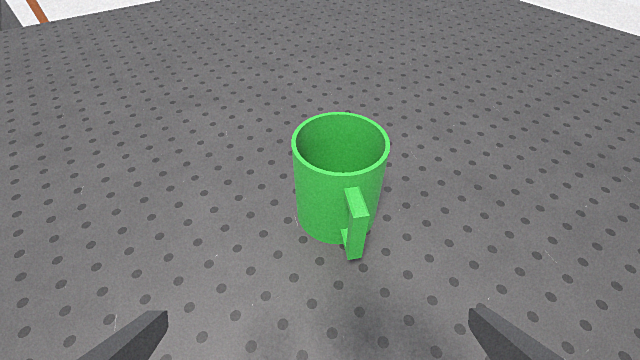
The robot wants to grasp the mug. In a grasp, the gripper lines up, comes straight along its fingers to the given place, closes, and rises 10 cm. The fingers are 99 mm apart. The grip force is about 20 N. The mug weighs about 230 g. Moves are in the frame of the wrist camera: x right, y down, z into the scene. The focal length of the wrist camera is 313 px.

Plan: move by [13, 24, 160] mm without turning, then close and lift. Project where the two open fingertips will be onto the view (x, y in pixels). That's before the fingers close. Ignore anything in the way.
[276, 262] and [393, 261]

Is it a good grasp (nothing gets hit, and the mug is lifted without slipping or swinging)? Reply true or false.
false

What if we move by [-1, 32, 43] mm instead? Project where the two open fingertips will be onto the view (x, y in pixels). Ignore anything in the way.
[210, 345] and [422, 343]

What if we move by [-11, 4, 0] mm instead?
[134, 330] and [435, 327]

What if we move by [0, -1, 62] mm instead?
[225, 264] and [412, 263]

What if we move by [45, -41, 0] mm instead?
[304, 194] and [604, 192]

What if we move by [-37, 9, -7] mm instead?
[35, 359] and [359, 356]

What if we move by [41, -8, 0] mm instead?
[292, 292] and [591, 290]
